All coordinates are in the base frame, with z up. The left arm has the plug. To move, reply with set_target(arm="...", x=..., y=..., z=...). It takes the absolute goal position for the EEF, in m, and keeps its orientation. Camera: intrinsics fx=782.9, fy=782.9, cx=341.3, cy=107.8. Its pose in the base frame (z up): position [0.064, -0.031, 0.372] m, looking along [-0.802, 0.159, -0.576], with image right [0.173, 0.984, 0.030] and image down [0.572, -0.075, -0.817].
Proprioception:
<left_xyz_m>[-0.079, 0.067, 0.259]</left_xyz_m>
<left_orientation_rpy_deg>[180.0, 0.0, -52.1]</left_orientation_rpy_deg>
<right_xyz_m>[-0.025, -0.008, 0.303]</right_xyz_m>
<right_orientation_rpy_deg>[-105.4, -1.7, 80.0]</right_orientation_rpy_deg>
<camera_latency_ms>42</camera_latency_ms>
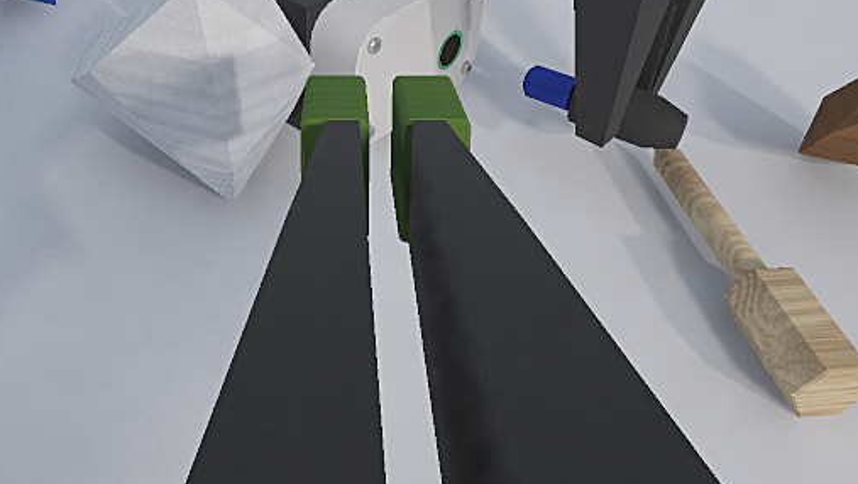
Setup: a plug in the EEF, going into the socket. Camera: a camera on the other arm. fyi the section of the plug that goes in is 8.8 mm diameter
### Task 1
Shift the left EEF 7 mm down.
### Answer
set_target(arm="left", x=-0.079, y=0.067, z=0.252)
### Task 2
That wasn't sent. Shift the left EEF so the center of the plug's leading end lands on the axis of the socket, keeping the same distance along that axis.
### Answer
set_target(arm="left", x=-0.078, y=0.065, z=0.259)
